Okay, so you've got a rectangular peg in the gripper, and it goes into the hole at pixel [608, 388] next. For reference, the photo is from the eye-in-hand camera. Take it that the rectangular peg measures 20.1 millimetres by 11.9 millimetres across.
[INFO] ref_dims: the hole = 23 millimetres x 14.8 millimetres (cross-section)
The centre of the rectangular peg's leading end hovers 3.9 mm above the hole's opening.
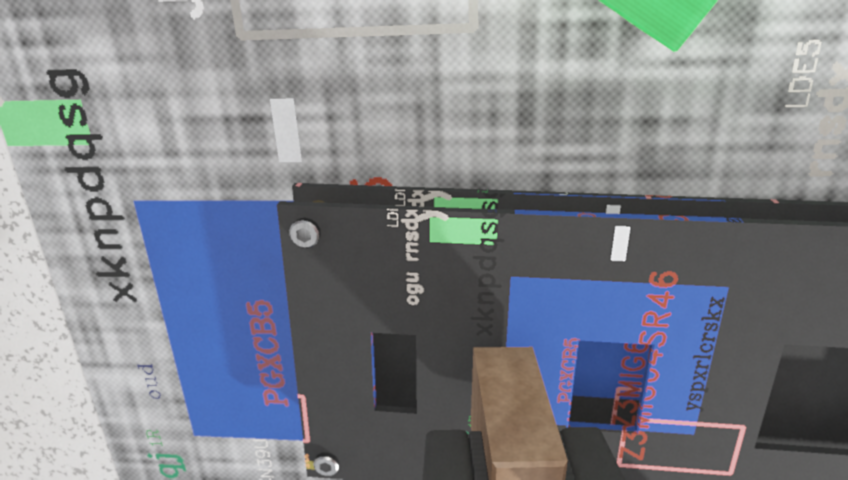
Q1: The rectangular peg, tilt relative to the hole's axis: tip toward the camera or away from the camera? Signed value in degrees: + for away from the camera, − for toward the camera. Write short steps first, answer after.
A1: Tip at (500, 385)
20 mm back along its center line: (515, 456)
If it were straight, that would be at (500, 455)
The difference has a component of 2.8 px away from the camera
At about 4.24 px/mm, that's 2.8 / 4.24 = 0.7 mm
Its rear end leans asin(0.7 / 20) = 2° that way, so its tip points toward the camera
=> -2

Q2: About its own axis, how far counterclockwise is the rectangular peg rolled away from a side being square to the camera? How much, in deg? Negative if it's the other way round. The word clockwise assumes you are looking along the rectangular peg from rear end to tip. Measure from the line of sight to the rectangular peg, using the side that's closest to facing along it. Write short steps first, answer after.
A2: Across its tip, its midline runs from (474, 385) to (525, 384)
Square to the camera, that would run from (475, 389) to (525, 380)
So it's rolled about 12° clockwise
=> -12

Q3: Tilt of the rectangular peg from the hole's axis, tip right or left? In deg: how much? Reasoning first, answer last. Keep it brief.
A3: Tip at (500, 385)
20 mm back along its center line: (515, 456)
If it were straight, that would be at (500, 455)
The difference has a component of 14.2 px right
At about 5.55 px/mm, that's 14.2 / 5.55 = 2.6 mm
Its rear end leans asin(2.6 / 20) = 7° that way, so its tip points left
=> left, 7 degrees

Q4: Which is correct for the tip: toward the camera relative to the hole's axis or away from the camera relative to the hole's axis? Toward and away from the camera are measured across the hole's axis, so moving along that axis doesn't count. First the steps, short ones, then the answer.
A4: Tip at (500, 385), hole at (608, 388)
Gap along the axis ≈ 3.9 mm
Pushed straight in, it lands at (500, 373)
Its miss has a component of 23.8 px toward the camera
Scale that way ≈ 3.79 px/mm
Offset = 23.8 / 3.79 = 6.3 mm
=> toward

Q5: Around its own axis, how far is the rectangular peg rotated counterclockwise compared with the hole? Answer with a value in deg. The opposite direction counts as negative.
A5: 0
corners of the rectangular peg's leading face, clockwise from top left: (476, 348), (528, 347), (522, 419), (473, 420)
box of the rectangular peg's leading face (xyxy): [473, 347, 528, 420]
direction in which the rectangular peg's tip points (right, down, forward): [-0.02, -0.44, 0.90]
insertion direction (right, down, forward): [0.11, -0.43, 0.90]
